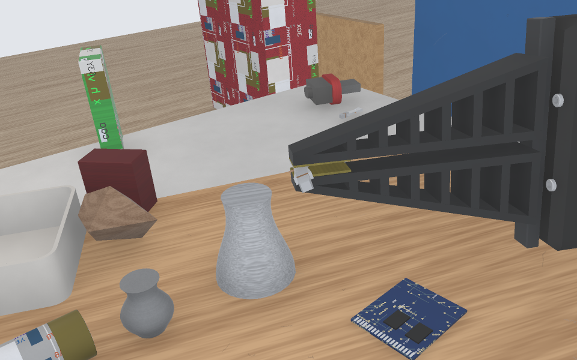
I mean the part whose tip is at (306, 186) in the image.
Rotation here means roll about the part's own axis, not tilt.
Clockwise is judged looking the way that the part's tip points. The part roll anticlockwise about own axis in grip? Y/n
No
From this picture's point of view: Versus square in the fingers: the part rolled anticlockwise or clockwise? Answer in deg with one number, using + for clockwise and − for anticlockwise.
-17
